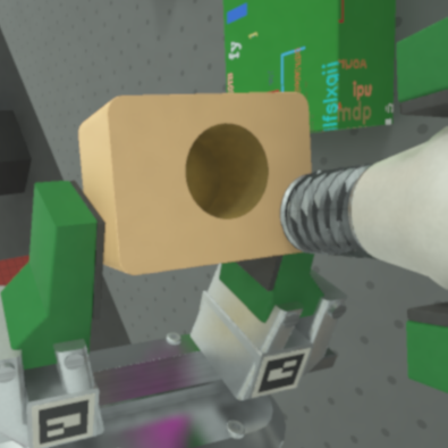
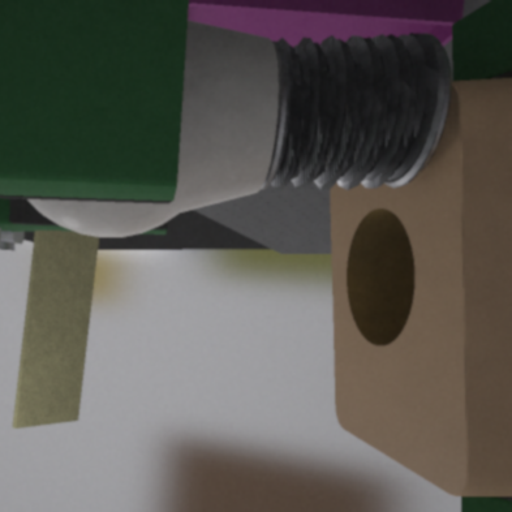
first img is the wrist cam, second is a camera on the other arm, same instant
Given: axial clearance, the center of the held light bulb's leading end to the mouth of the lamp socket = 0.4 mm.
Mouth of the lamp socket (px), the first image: [228, 171]
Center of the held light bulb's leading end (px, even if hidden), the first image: [310, 213]
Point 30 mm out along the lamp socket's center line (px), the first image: [366, 149]
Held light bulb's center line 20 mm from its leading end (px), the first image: [408, 209]
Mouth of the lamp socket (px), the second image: [376, 277]
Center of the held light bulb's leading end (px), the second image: [410, 113]
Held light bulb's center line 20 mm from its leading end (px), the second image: [233, 120]
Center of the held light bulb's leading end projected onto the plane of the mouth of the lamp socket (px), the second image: [414, 113]
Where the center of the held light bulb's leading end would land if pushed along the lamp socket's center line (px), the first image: [308, 213]

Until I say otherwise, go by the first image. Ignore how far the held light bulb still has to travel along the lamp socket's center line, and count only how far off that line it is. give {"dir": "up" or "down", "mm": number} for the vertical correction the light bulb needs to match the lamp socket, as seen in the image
{"dir": "up", "mm": 9.4}

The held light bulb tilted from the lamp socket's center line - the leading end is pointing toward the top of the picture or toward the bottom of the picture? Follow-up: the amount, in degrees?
Down, 1 degree

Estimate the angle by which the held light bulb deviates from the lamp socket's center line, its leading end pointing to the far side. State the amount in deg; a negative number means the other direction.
-2

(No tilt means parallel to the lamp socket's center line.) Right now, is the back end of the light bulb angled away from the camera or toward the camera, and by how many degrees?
Away from the camera, 2 degrees

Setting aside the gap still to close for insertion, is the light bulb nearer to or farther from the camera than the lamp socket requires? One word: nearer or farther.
farther
